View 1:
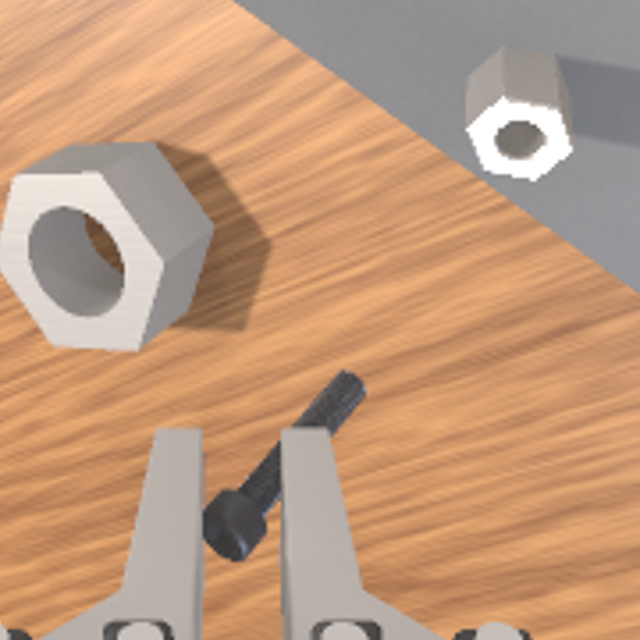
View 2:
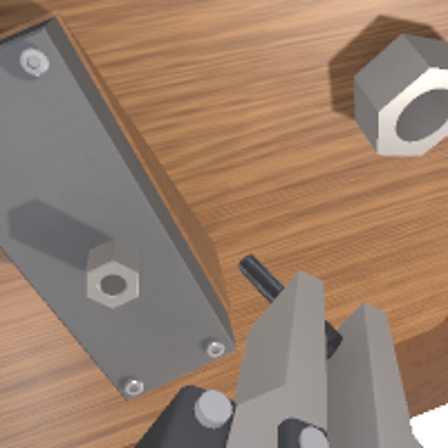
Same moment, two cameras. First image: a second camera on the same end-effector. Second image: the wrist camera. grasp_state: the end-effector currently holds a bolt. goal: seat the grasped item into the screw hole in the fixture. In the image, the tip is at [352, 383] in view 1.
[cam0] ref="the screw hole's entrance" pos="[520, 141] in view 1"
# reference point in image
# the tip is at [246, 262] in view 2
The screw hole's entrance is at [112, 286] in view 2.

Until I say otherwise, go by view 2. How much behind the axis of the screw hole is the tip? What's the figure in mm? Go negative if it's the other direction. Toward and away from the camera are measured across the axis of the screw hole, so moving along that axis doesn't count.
-14.5

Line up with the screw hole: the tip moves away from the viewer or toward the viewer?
Away

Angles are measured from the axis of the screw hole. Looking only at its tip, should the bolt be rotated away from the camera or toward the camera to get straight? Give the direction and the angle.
Away from the camera, 15°
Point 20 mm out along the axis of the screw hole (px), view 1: [524, 241]
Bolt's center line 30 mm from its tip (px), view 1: [220, 538]
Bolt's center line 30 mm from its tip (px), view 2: [329, 349]
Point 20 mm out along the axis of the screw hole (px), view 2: [109, 332]
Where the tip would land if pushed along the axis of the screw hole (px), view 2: [233, 224]
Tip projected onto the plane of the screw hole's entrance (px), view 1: [362, 281]

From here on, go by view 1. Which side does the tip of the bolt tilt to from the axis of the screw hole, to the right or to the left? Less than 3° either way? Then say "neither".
Right
